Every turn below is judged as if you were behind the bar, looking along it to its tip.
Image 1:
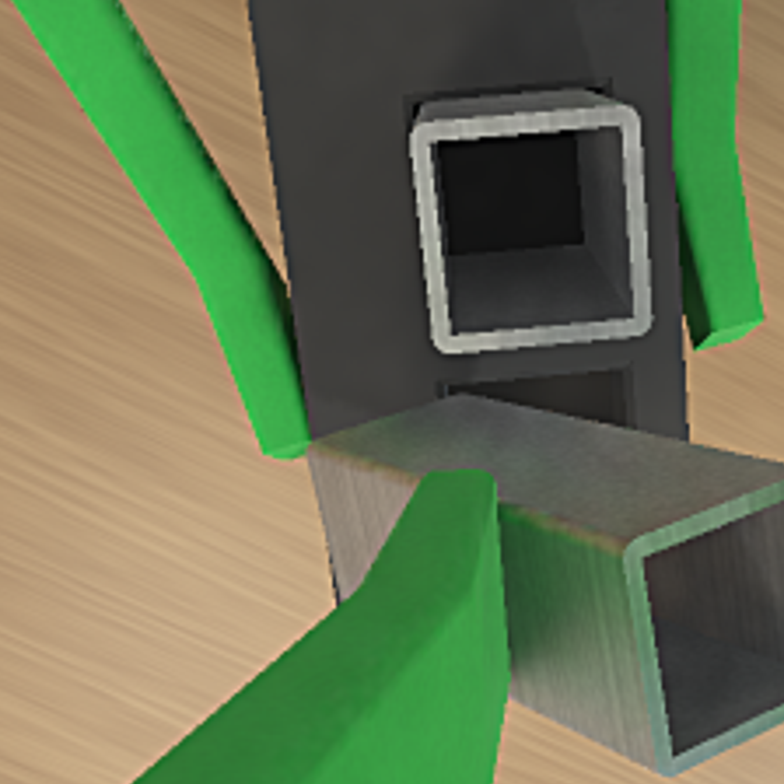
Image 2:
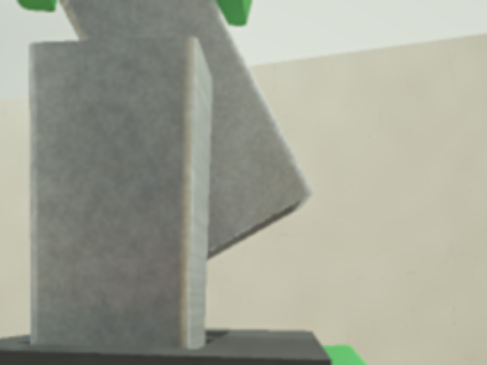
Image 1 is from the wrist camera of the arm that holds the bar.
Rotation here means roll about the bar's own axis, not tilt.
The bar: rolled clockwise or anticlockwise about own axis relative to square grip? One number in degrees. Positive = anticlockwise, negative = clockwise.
8.9
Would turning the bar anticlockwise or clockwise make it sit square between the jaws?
clockwise
